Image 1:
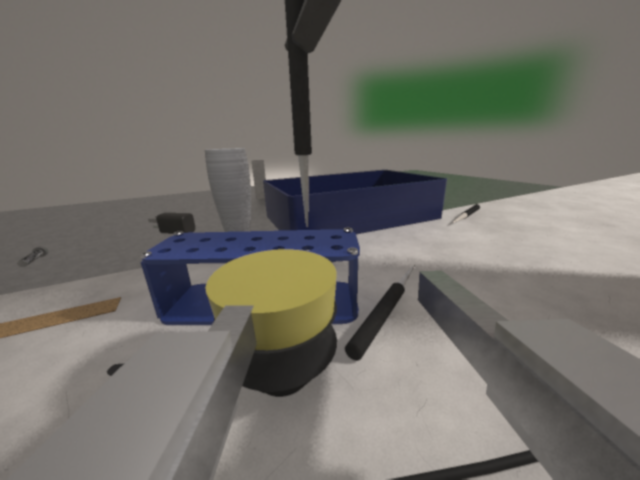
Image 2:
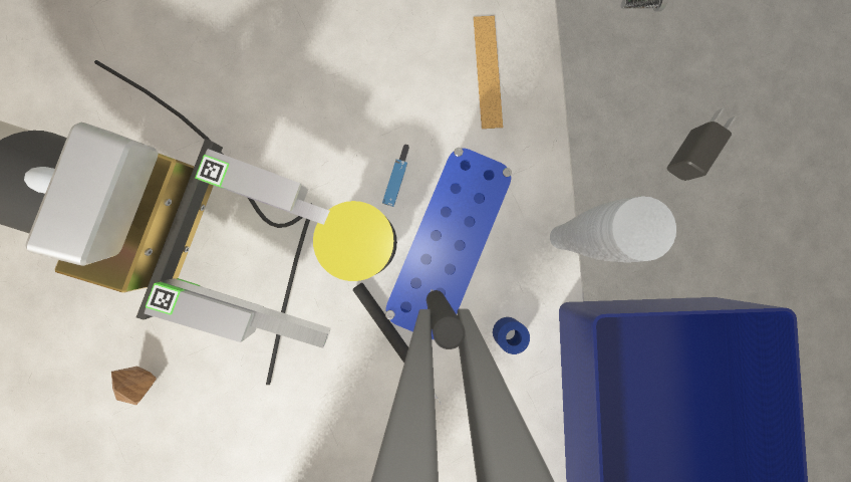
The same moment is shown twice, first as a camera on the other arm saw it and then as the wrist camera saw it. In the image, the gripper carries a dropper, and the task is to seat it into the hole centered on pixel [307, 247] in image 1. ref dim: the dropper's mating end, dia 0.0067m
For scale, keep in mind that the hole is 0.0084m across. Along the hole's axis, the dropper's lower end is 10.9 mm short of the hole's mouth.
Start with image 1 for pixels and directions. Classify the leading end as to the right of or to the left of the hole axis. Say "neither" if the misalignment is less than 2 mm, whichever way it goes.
neither

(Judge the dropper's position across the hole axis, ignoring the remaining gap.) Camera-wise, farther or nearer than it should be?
Farther

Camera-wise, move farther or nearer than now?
Nearer
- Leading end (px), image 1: [307, 226]
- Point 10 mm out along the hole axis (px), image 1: [306, 233]
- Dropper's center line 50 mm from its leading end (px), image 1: [303, 149]
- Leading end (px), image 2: [431, 290]
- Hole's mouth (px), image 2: [416, 283]
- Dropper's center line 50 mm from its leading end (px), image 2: [435, 300]
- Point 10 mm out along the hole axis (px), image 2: [416, 284]
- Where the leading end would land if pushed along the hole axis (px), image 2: [431, 288]
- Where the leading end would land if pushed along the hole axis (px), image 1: [307, 241]
